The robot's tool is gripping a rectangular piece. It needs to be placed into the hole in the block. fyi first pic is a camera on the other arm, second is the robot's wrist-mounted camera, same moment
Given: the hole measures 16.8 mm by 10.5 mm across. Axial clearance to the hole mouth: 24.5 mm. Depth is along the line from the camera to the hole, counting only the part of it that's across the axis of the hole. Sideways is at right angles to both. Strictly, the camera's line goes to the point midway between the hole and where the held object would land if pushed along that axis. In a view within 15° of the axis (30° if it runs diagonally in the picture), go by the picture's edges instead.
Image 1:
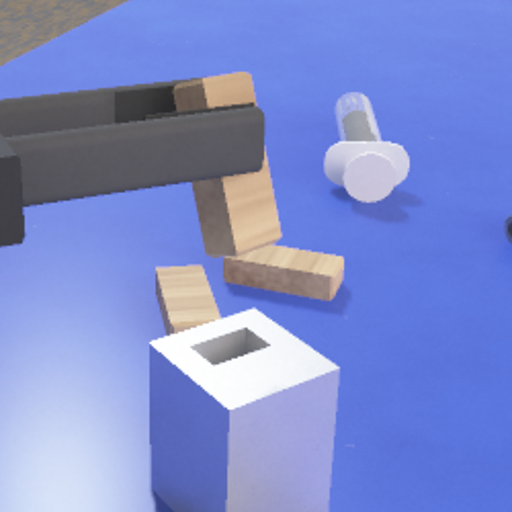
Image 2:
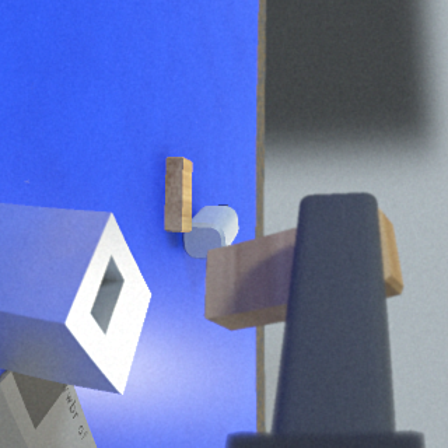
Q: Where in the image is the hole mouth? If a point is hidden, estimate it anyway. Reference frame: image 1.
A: (230, 346)
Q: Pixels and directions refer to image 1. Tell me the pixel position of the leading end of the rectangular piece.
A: (245, 250)
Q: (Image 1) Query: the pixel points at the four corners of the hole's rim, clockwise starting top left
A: (188, 346), (246, 327), (272, 345), (213, 366)
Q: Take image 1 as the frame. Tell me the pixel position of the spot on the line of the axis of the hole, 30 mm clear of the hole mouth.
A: (233, 231)
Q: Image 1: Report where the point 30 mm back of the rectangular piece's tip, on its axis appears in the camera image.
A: (219, 121)
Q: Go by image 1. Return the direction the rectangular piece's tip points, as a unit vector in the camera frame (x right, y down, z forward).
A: [0.19, 0.97, 0.12]
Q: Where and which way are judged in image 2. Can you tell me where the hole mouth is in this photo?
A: (108, 295)
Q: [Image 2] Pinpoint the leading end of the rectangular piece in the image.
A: (215, 291)
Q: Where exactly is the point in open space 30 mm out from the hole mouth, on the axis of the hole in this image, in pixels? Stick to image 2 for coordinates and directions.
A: (238, 305)
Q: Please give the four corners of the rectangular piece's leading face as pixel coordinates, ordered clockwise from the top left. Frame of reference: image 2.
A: (206, 257), (225, 269), (224, 325), (203, 316)
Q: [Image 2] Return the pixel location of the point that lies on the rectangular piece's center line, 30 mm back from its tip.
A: (344, 261)
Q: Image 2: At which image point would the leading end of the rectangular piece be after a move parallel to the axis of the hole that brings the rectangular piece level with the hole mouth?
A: (112, 284)
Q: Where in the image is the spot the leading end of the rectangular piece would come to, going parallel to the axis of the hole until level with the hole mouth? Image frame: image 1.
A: (241, 342)
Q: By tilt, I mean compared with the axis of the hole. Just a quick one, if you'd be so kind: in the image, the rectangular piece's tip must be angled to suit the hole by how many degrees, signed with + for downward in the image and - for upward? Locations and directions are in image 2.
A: -11°
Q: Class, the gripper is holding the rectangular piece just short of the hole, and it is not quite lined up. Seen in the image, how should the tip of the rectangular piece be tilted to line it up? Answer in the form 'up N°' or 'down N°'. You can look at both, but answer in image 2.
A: up 11°
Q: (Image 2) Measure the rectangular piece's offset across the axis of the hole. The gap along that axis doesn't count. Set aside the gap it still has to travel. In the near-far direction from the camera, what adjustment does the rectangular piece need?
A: Move it nearer the camera.
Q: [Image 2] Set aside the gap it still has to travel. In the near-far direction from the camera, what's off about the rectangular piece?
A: It's too far from the camera.
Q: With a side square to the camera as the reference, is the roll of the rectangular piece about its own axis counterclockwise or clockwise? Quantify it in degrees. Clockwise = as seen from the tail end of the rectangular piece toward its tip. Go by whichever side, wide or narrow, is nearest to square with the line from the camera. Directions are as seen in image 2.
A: Clockwise, 26°
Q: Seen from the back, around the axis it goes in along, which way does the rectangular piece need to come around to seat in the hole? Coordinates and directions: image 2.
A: Clockwise
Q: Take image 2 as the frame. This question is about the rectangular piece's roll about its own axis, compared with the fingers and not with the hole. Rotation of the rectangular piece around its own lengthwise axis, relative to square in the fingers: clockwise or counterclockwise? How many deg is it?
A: Counterclockwise, 25°
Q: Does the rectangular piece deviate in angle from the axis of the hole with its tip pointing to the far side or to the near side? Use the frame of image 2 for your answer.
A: Far side
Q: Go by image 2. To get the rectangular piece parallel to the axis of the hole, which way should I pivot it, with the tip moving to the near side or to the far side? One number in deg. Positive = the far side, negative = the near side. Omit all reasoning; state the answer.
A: -18
